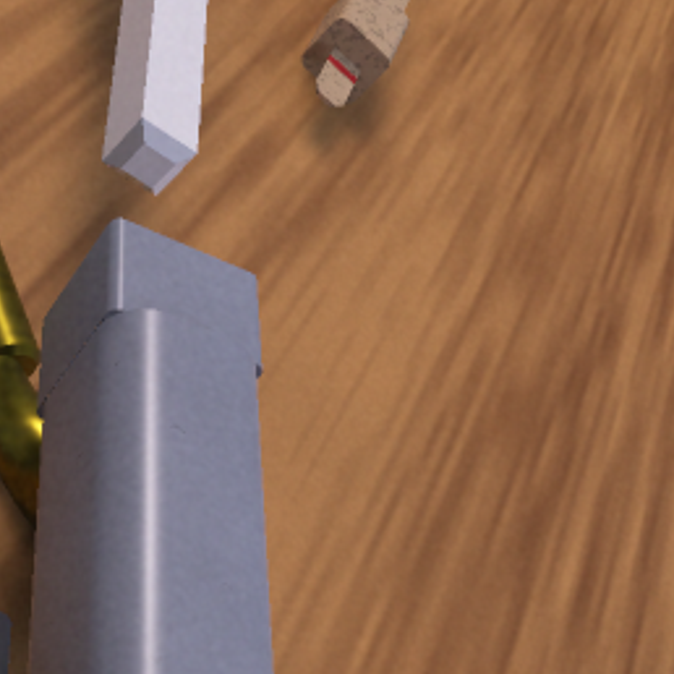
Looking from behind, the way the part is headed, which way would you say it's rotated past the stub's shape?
Counterclockwise.

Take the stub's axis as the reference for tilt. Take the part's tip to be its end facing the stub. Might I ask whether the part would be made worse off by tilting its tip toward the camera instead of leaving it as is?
Yes

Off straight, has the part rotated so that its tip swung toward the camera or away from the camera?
Toward the camera

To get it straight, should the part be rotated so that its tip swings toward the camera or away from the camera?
Away from the camera

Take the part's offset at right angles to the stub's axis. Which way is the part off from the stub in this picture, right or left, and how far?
Right, 1.0 mm

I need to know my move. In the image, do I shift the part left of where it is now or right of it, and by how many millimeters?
Left of it, 1.0 mm

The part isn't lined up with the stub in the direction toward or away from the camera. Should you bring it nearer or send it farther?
Farther

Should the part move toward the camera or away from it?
away

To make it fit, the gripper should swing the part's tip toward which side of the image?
Right

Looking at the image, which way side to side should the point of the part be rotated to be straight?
Right

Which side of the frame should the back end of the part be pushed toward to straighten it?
Left
